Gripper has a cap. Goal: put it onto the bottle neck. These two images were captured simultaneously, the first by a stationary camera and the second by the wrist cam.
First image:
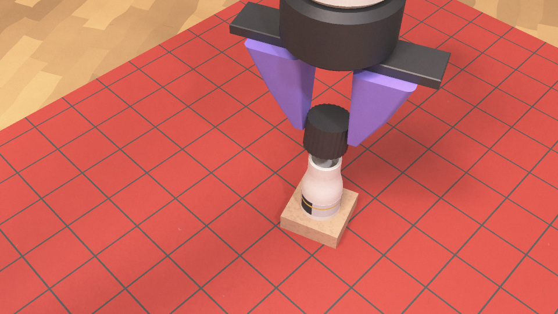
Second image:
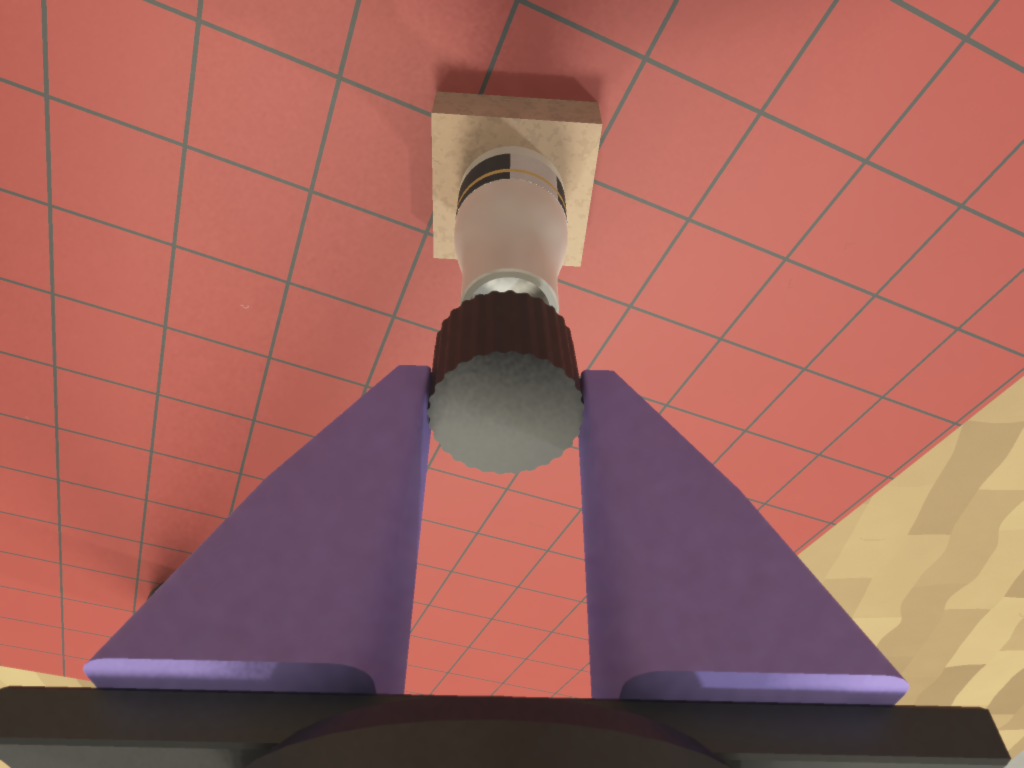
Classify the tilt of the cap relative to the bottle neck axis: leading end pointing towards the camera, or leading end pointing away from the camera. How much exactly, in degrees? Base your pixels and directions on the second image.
7.7 degrees away

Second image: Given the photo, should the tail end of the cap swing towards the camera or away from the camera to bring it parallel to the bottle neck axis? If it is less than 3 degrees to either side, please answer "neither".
away

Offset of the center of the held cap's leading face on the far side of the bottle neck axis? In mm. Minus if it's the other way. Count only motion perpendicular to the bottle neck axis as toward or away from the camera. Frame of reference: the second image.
+1
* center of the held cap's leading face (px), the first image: (325, 144)
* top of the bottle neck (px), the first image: (325, 157)
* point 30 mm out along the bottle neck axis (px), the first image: (329, 122)
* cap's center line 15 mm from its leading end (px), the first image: (329, 124)
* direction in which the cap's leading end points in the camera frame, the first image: [-0.09, 0.74, 0.67]
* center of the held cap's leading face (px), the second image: (504, 351)
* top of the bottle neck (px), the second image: (509, 310)
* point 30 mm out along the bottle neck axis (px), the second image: (506, 417)
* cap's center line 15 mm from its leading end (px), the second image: (505, 398)
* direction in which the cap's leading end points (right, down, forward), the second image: [-0.03, -0.58, 0.81]
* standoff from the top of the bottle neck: 12 mm
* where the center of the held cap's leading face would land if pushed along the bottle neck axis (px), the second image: (505, 313)
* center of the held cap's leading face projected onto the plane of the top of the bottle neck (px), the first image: (323, 157)
